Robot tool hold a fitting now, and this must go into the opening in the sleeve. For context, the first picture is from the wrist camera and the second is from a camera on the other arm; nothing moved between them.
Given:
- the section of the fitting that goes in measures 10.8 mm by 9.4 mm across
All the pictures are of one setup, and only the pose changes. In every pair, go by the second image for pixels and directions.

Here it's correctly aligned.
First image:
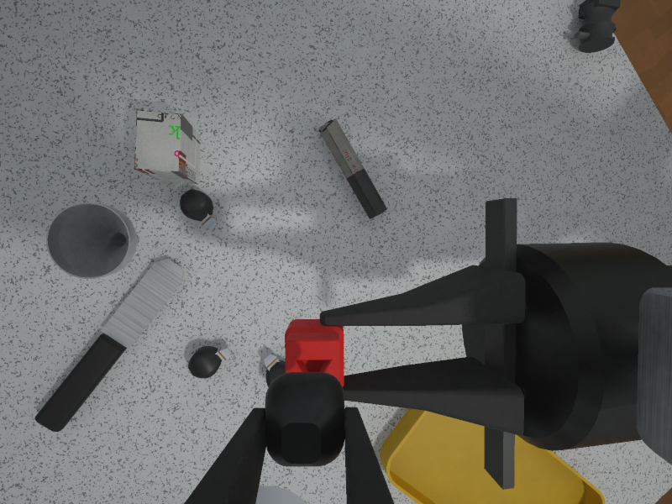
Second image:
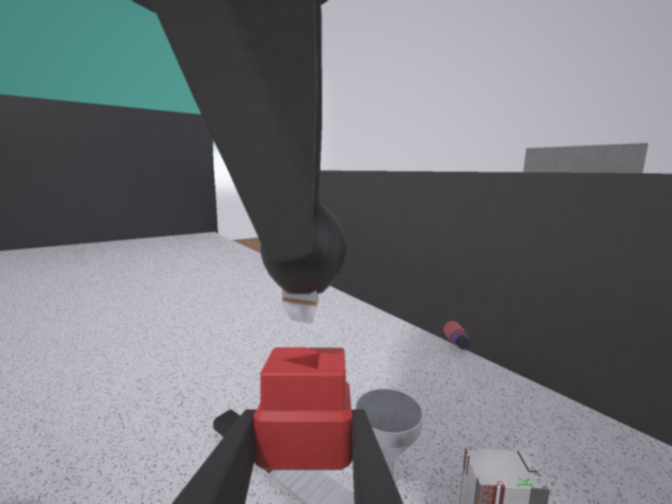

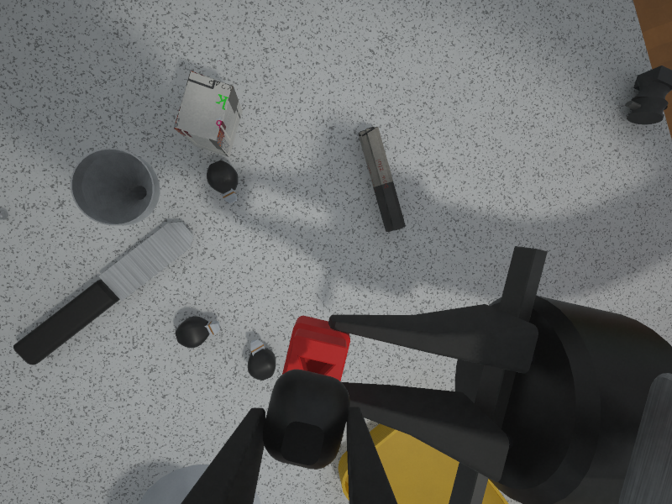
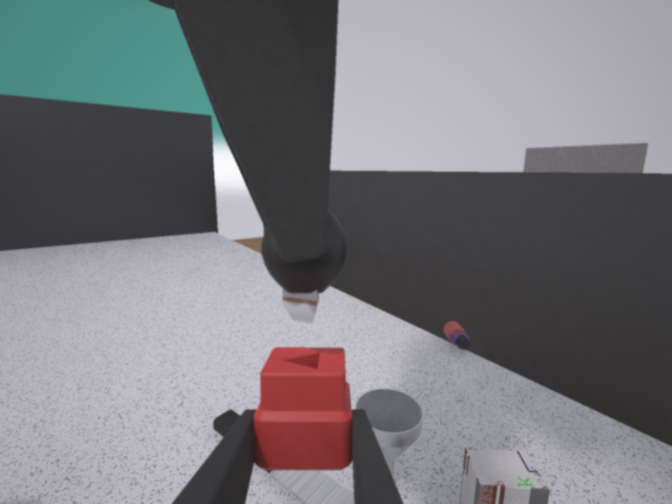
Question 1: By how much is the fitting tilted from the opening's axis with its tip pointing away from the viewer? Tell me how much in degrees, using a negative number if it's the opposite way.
0
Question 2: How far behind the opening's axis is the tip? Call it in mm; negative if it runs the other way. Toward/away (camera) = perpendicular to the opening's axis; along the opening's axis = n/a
0
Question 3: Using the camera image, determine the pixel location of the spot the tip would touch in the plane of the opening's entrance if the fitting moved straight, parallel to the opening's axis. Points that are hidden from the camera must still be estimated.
(306, 358)

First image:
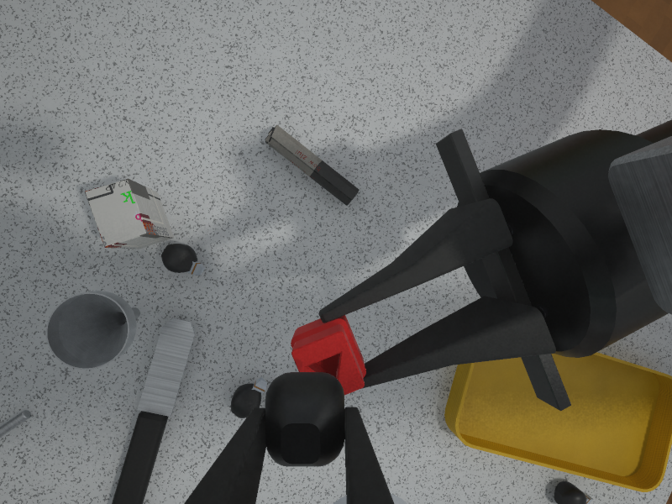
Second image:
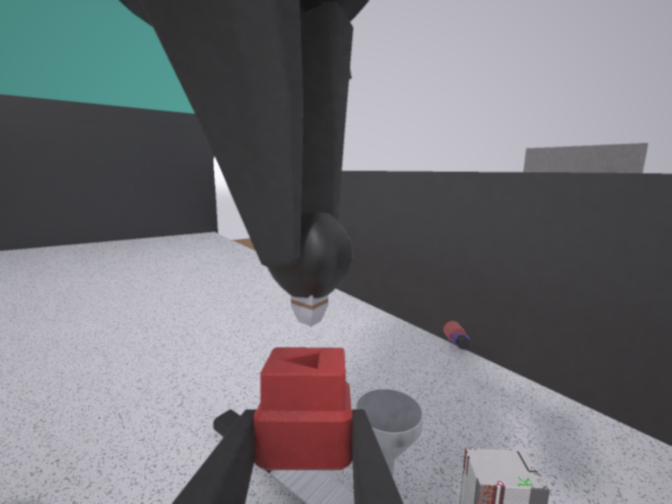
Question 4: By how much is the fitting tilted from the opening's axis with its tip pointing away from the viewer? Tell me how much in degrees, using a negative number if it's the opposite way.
-1
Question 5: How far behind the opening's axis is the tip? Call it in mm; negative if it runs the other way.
5
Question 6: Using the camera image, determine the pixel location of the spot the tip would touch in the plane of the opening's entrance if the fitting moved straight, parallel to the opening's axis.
(310, 352)

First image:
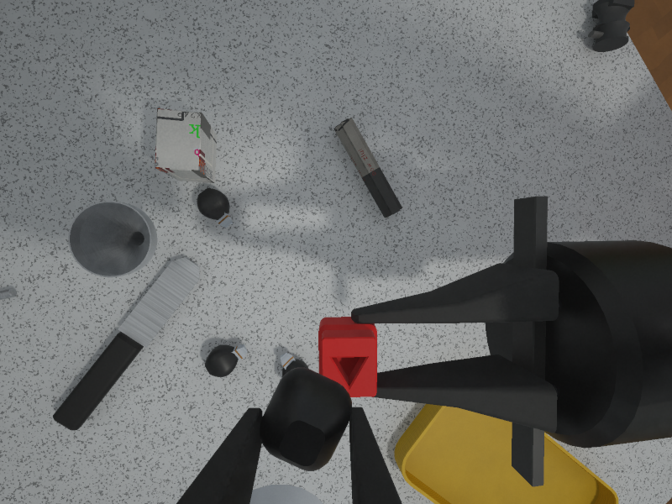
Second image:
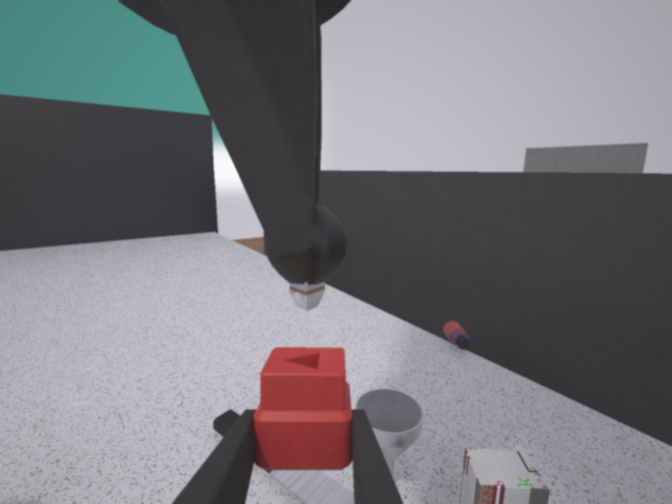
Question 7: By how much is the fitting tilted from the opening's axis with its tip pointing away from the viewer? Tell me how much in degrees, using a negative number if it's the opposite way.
0
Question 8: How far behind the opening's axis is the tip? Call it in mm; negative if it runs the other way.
12
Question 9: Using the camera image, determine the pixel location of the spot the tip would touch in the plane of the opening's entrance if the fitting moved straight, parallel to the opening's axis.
(307, 343)

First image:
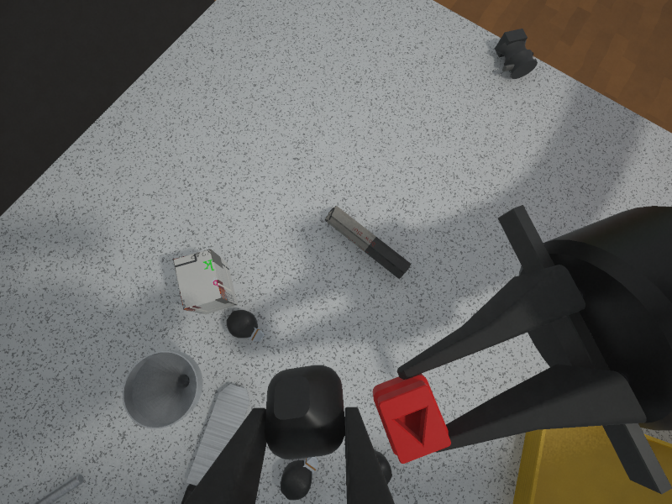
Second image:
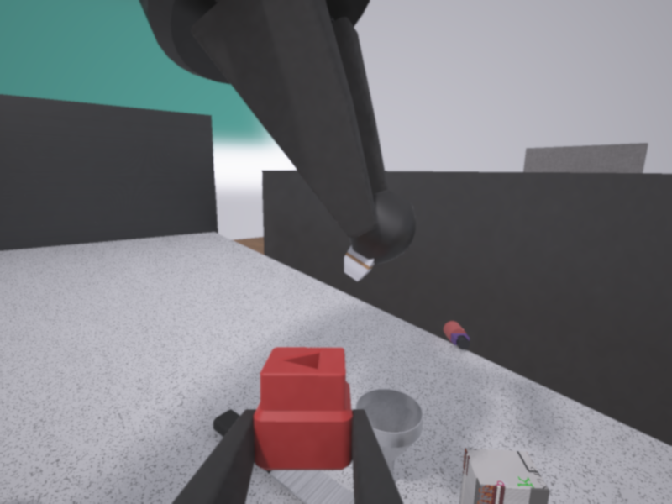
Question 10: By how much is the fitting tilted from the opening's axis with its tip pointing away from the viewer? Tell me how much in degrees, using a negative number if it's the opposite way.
2
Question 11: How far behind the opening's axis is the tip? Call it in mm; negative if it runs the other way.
26
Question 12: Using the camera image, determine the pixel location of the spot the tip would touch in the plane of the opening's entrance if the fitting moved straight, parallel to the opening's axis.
(353, 329)

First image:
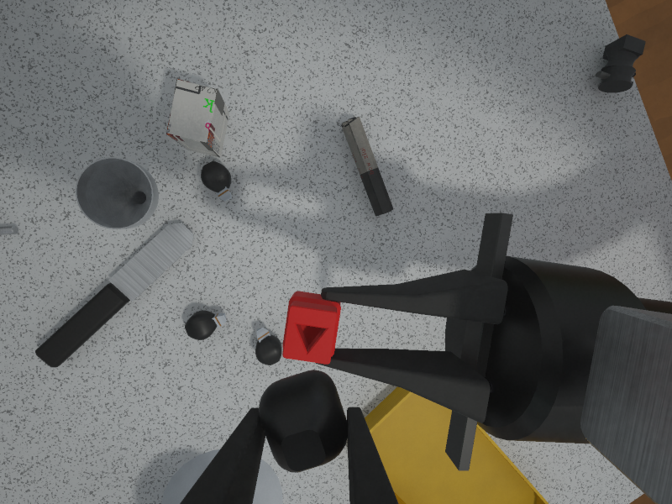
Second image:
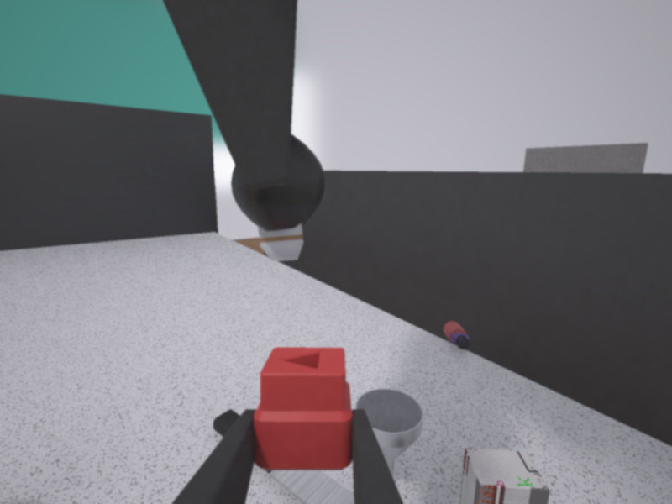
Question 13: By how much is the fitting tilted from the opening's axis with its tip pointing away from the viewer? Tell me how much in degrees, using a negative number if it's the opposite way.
4
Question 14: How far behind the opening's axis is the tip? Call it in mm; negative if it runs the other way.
-1
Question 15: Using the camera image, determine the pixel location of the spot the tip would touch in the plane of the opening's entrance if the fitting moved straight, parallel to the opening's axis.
(287, 360)
